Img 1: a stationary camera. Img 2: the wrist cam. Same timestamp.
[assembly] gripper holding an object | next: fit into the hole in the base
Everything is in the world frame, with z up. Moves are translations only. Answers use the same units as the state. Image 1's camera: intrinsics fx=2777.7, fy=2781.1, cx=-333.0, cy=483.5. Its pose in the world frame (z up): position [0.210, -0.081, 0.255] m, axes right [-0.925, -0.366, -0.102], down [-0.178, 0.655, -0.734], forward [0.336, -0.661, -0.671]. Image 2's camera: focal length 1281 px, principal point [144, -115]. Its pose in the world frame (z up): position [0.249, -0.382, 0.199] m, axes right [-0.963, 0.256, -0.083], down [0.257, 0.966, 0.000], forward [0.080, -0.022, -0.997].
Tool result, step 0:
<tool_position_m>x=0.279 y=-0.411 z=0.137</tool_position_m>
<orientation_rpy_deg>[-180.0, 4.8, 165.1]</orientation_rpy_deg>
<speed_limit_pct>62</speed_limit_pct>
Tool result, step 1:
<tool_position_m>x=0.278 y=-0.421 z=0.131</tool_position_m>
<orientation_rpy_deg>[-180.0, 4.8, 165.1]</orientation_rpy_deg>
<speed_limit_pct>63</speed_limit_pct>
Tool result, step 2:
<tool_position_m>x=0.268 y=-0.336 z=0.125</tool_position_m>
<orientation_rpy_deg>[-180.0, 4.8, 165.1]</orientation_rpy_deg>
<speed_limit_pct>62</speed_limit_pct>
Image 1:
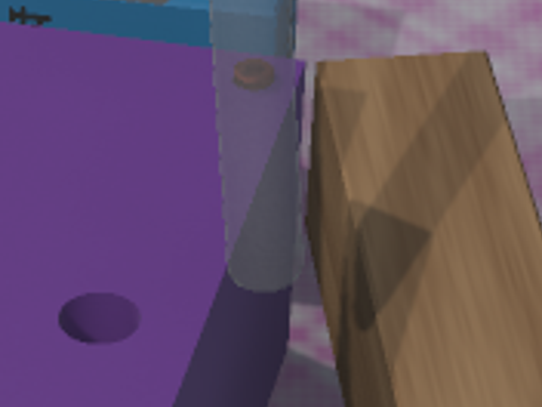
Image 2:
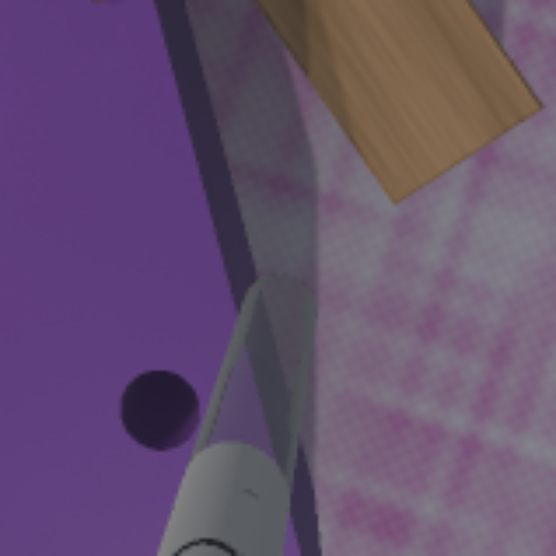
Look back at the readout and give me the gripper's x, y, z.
x=0.268 y=-0.336 z=0.125
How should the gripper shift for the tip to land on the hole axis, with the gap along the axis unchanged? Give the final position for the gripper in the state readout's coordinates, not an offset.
x=0.285 y=-0.327 z=0.125
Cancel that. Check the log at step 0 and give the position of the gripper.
x=0.279 y=-0.411 z=0.137
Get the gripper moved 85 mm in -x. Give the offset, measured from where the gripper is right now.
x=-0.085 y=0.000 z=0.000
